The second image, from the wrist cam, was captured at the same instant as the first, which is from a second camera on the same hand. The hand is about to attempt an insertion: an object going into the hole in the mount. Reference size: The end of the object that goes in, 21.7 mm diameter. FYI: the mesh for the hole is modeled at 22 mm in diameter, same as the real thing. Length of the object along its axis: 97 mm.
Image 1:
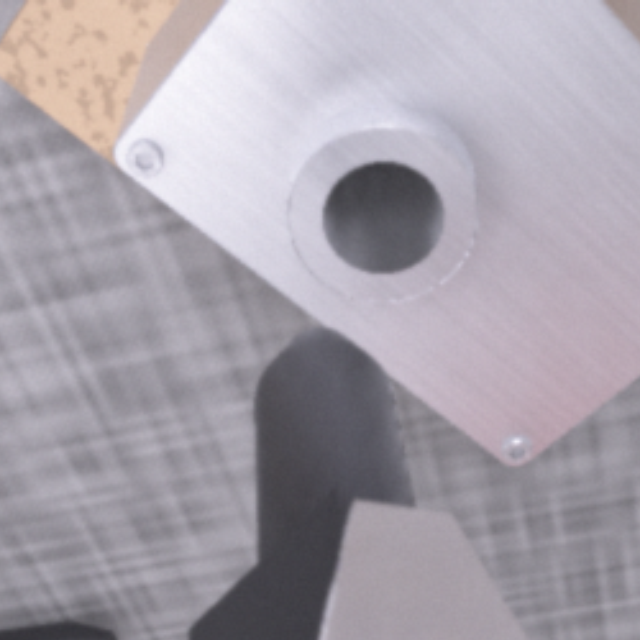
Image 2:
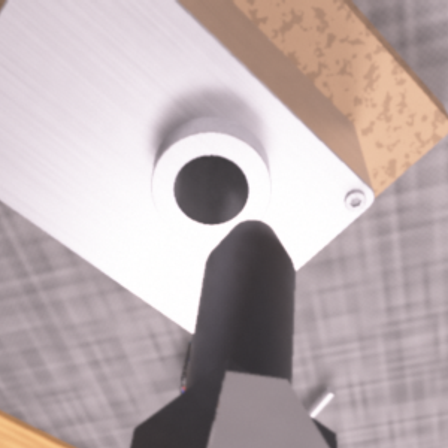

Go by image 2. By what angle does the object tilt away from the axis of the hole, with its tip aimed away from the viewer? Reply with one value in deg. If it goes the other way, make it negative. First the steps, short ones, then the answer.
If it were straight, the object would be seen about 32° from end-on
It's seen about 36° from end-on
Its rear end leans 36 - 32 = 4° away from the viewer, so its tip points toward the viewer
So: -4
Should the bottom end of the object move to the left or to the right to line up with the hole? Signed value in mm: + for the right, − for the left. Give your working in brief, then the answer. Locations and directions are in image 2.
Tip at (252, 239), hole at (211, 191)
Gap along the axis ≈ 35.1 mm
Pushed straight in, it lands at (249, 171)
Its miss has a component of 38.3 px to the right
Scale that way ≈ 3.55 px/mm
Offset = 38.3 / 3.55 = 10.8 mm
So: -10.8
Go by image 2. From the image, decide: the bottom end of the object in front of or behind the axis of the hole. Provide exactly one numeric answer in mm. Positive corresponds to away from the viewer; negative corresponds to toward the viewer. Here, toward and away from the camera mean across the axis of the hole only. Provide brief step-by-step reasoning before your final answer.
Image 2: tip at (252, 239), hole at (211, 191)
Image 1: tip at (319, 360), hole at (383, 219)
Let g be the gap along the axis, d the offset away from image 2's camera, and s the offset to the right in image 2
s ≈ 10.8 mm
In image 2 it looks 10.9 mm out along the axis: 0.47 g + 0.88 d - 0.05 s = 10.9
In image 1 it looks 21.4 mm out along the axis: 0.47 g - 0.88 d - 0.02 s = 21.4
Solving: g = 35.2 mm, d = -5.8 mm
So: -5.8
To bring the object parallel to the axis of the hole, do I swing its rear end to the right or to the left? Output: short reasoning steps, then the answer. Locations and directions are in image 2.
Tip at (252, 239)
30 mm back along its center line: (244, 322)
If it were straight, that would be at (256, 314)
The difference has a component of 11.6 px to the left
At about 4.58 px/mm, that's 11.6 / 4.58 = 2.5 mm
Its rear end leans asin(2.5 / 30) = 5° that way, so its tip points to the right
So: right
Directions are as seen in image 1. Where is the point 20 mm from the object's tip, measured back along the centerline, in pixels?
(326, 429)
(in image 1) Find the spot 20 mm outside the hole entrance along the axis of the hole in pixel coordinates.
(384, 279)
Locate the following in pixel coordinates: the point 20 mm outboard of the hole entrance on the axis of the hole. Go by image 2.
(210, 228)
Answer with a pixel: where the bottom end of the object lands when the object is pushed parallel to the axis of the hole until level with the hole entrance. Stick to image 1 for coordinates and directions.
(324, 249)
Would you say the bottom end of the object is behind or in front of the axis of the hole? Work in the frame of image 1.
behind
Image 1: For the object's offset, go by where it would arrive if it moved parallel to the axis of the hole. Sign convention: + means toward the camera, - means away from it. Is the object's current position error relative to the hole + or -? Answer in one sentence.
The error is -.
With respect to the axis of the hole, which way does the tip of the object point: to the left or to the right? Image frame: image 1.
left
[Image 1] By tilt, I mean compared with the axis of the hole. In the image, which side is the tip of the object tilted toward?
Left
